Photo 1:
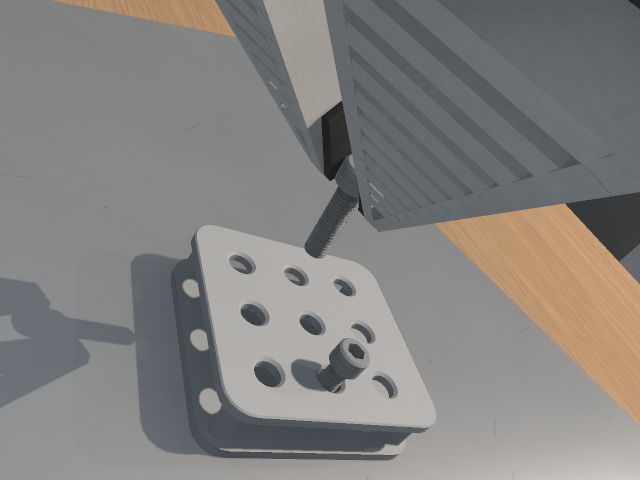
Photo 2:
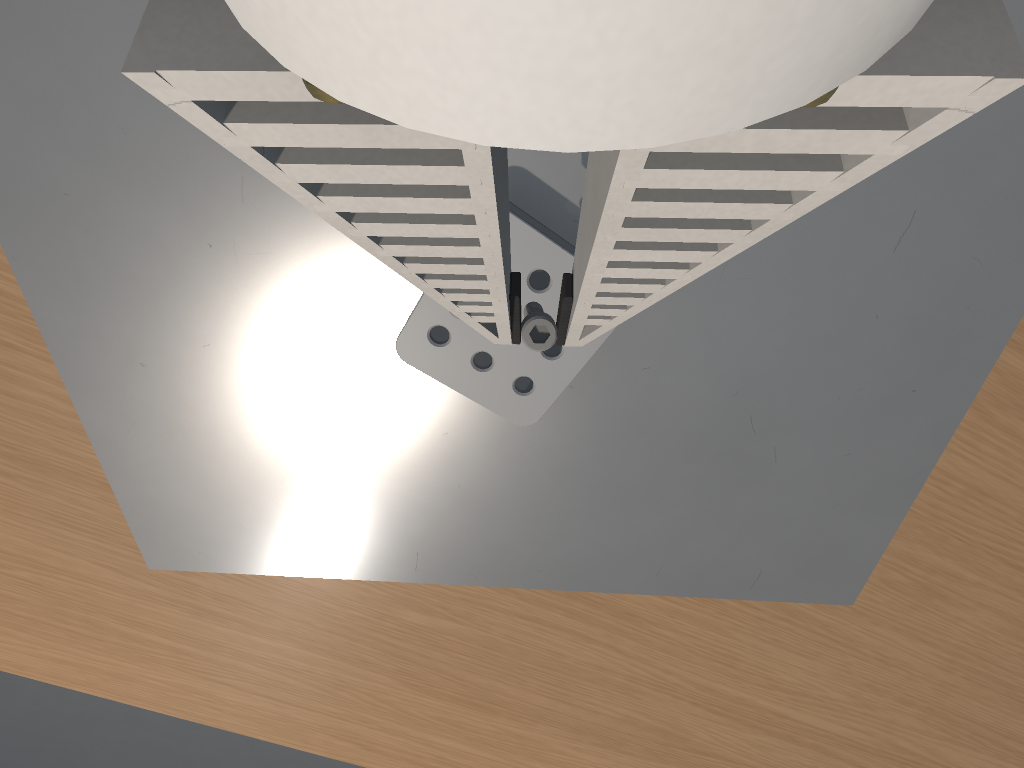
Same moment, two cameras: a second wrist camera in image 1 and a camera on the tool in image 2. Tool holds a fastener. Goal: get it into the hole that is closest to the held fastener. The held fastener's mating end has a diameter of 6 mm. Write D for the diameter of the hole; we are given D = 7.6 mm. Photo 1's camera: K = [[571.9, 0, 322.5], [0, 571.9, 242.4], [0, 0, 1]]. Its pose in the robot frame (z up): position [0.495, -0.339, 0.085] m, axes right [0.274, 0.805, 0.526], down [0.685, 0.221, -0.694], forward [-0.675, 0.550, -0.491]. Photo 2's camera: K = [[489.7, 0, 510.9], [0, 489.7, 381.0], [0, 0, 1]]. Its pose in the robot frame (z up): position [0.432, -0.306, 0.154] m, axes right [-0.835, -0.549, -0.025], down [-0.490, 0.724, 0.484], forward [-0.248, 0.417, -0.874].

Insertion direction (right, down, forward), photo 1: [-0.53, 0.69, 0.49]
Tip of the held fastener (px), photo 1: x=314, y=250
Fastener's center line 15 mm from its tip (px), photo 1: x=341, y=206

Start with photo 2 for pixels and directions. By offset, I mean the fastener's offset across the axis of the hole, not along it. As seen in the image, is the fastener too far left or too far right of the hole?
Too far left
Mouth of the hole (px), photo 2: x=539, y=280
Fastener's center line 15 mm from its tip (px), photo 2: x=536, y=322
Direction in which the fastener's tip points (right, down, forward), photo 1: [-0.41, 0.69, 0.59]
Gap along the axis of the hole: 26.7 mm

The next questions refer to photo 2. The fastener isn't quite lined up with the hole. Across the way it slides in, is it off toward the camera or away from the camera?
away

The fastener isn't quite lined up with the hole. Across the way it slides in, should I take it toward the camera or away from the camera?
toward
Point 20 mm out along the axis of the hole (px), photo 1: x=291, y=262
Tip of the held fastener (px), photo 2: x=533, y=310

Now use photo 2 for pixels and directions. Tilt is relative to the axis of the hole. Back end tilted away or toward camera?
toward
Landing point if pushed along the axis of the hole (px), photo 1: x=263, y=318
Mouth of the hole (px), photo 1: x=254, y=312
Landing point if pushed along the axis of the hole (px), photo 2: x=532, y=283
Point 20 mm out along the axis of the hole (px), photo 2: x=541, y=300

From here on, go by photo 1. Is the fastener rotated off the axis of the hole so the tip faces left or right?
Right

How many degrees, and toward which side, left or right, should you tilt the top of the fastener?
5 degrees, right
